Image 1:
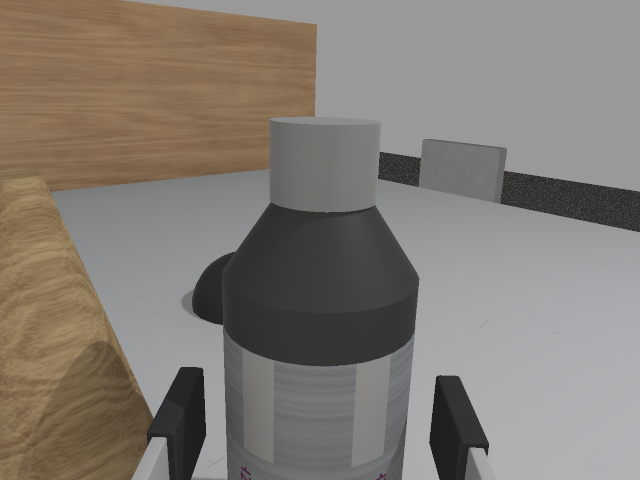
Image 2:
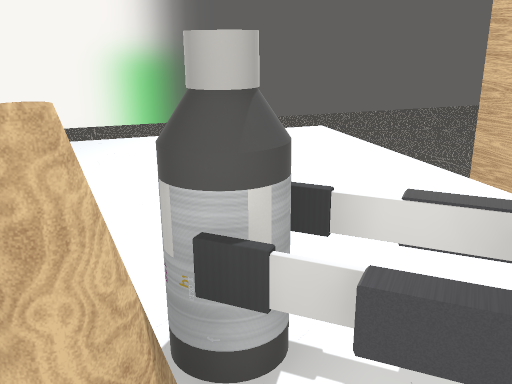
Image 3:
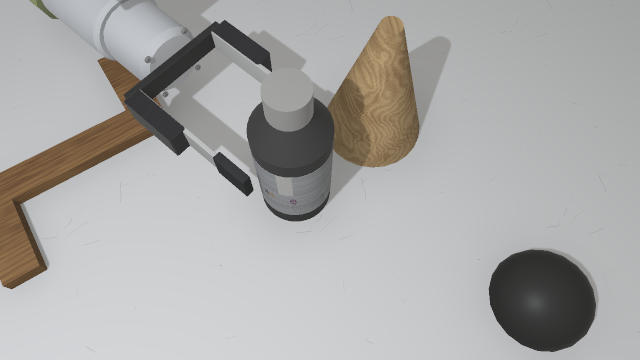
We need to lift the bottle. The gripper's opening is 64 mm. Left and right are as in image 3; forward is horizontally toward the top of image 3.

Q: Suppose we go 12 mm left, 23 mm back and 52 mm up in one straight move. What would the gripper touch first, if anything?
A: The bottle
